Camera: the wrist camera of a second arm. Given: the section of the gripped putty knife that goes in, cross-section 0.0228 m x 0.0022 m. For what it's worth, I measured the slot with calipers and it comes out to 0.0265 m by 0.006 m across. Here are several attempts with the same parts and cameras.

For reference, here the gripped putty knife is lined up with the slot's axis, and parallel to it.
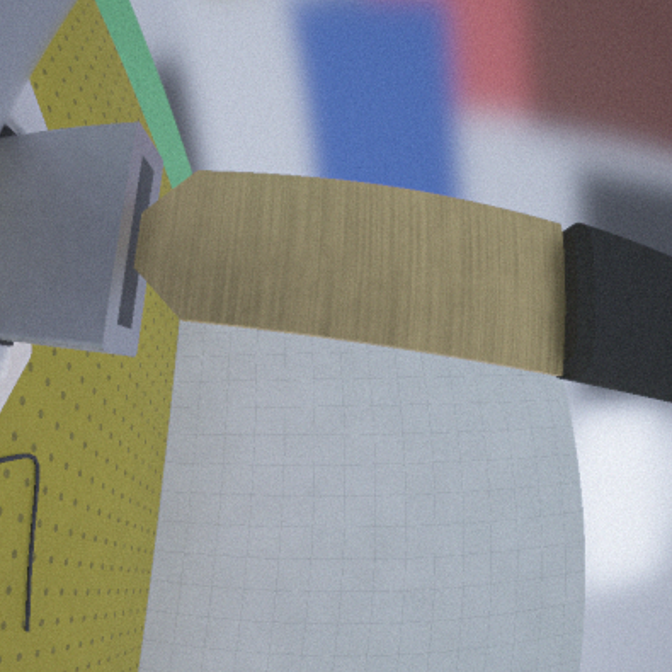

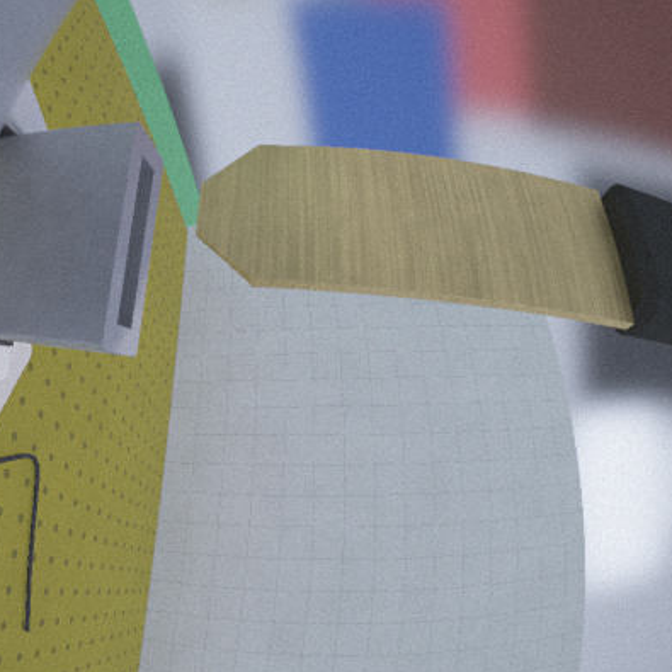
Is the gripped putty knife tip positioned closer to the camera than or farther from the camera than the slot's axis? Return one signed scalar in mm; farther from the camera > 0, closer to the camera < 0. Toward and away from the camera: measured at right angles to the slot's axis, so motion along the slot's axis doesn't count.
-1.8
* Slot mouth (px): [136, 240]
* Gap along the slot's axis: 9.8 mm

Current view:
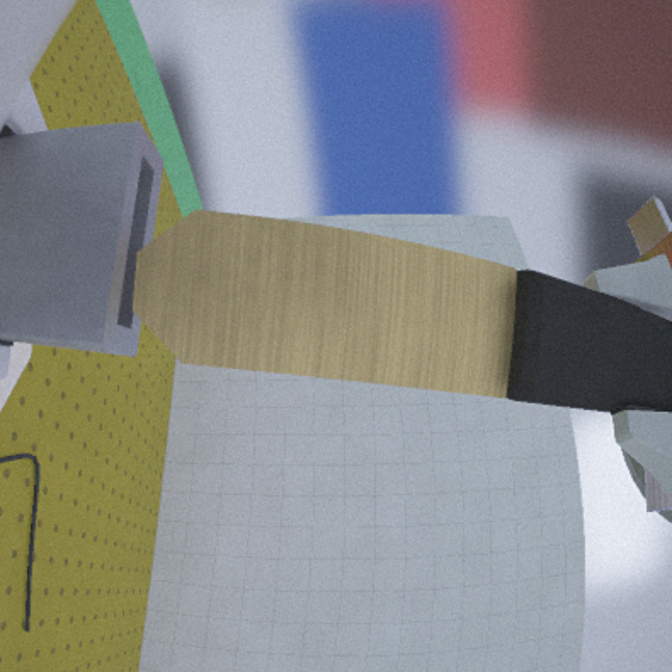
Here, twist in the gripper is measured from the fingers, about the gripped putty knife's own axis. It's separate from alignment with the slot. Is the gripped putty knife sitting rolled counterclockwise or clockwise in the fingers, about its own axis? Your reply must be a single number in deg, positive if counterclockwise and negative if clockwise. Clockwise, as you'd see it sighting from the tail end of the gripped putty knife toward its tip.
25
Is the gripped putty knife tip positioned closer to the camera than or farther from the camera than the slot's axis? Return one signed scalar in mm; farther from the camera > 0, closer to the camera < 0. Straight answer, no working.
-1.6
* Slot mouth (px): [136, 240]
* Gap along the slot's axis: 0.7 mm

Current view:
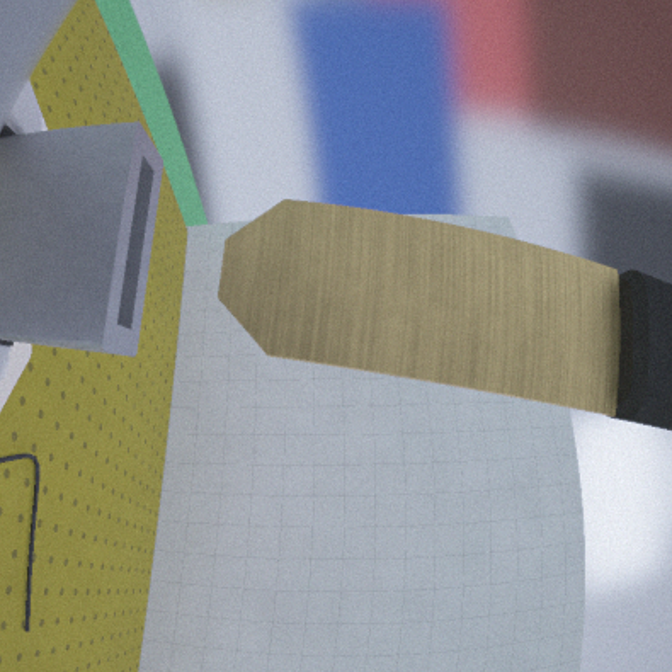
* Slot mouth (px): [136, 240]
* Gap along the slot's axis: 13.2 mm

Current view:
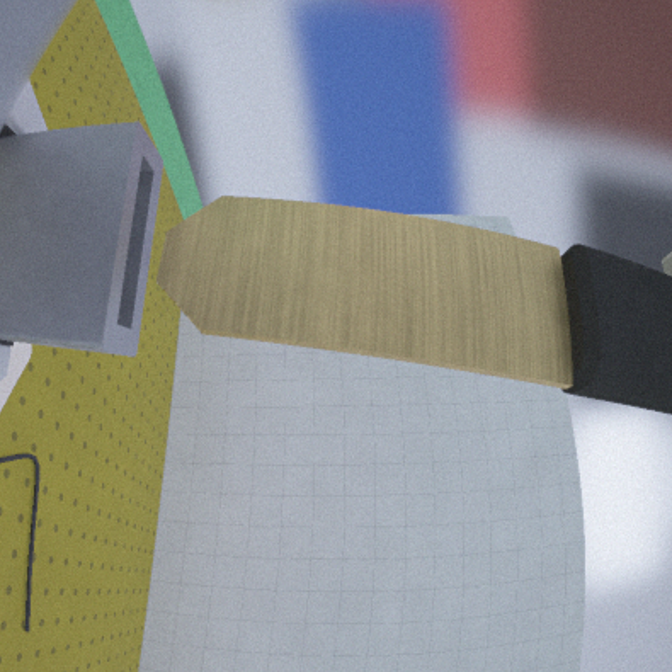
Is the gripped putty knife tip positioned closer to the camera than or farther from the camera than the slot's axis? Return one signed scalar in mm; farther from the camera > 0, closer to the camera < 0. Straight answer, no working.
2.7
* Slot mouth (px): [136, 240]
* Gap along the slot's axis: 3.3 mm
